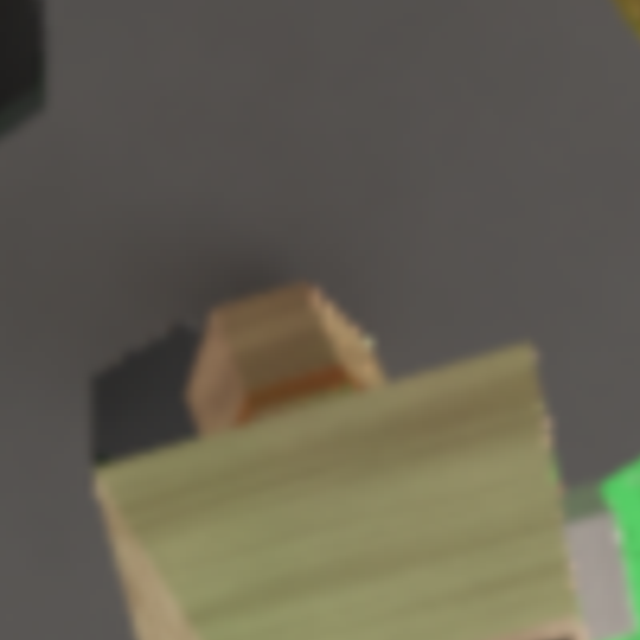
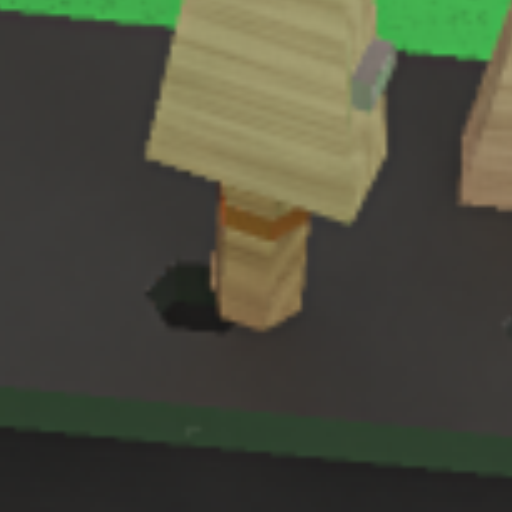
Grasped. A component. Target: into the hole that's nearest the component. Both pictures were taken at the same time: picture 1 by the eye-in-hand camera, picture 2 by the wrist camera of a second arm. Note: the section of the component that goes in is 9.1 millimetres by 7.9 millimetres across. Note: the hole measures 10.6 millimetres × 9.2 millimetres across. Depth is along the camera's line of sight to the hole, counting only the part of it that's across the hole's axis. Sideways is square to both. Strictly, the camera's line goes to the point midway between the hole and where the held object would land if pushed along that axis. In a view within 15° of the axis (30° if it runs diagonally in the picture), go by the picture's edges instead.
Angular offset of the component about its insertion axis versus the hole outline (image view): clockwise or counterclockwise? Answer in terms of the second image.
clockwise

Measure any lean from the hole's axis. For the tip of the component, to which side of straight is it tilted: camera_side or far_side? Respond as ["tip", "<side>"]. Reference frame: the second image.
["tip", "far_side"]

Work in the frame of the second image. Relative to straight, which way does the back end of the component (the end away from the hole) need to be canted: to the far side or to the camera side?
Far side

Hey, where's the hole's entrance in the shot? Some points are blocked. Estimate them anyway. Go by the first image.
(184, 424)

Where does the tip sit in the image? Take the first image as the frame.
(275, 365)

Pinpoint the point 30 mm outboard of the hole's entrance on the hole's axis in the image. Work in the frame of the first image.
(247, 628)

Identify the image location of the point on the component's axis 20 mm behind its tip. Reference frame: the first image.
(335, 514)

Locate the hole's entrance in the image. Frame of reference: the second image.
(200, 296)

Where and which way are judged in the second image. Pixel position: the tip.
(256, 297)

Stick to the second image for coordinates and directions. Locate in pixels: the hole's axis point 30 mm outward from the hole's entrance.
(218, 49)

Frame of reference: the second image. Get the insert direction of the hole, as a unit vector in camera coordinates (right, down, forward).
[-0.09, 0.60, 0.79]

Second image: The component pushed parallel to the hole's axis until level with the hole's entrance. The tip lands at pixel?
(256, 300)

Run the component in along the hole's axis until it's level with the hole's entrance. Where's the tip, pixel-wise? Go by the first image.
(274, 363)

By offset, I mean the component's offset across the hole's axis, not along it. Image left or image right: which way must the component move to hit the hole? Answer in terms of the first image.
Image left

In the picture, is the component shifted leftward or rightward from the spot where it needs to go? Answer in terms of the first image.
It's shifted rightward.
